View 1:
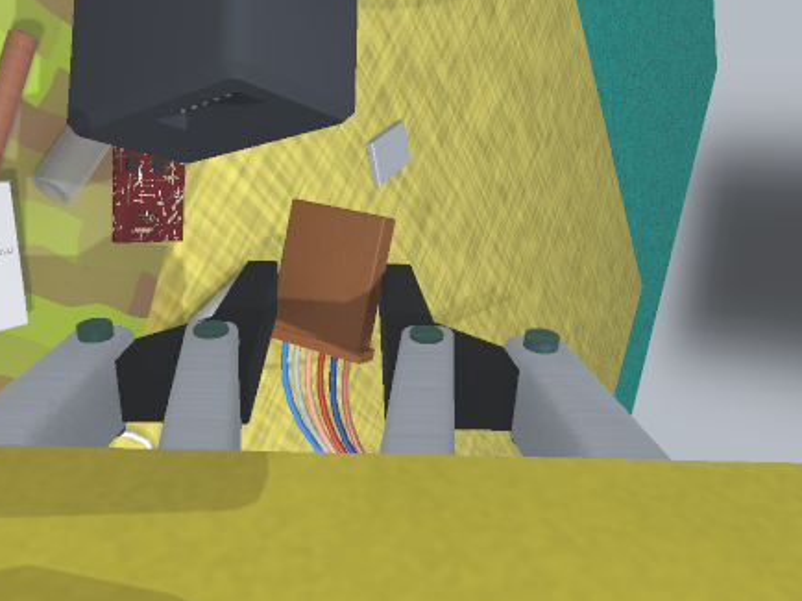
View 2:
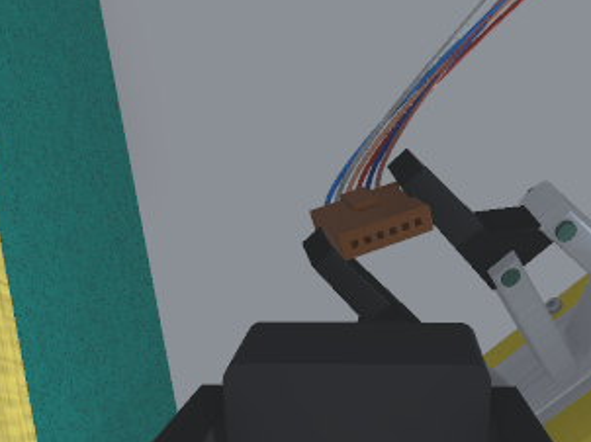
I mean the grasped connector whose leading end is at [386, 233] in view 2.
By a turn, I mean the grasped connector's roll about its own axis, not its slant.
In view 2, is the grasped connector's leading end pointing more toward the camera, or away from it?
Toward
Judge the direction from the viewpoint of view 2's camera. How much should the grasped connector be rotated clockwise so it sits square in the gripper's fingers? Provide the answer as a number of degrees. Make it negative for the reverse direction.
-26
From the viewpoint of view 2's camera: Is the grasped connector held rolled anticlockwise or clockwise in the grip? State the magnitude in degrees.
26° clockwise
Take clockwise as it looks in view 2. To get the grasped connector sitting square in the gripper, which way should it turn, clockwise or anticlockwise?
Anticlockwise
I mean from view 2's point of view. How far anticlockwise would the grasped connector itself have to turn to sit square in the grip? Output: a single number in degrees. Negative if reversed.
26
